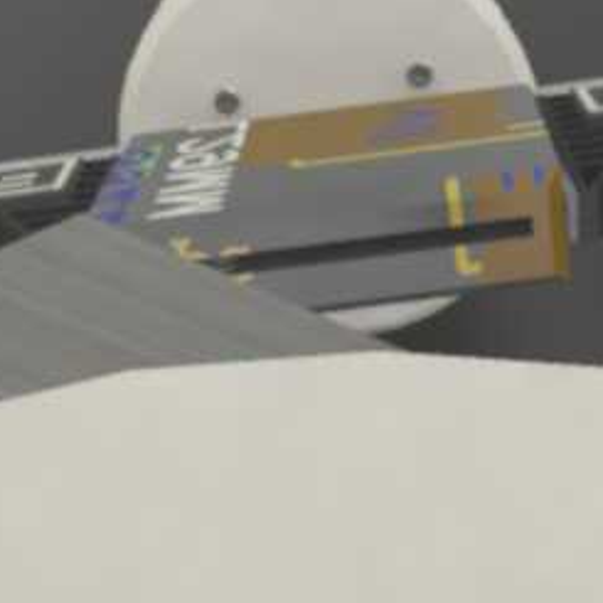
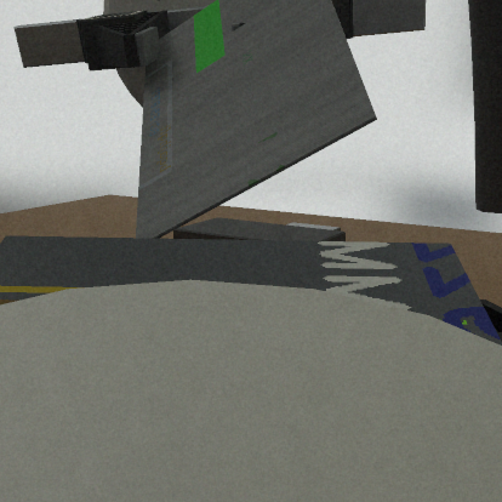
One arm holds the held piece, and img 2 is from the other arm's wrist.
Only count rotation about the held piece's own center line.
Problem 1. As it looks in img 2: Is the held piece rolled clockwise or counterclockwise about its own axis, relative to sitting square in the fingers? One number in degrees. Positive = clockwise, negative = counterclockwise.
-25

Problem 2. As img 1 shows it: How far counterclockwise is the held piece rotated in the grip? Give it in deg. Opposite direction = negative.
-25
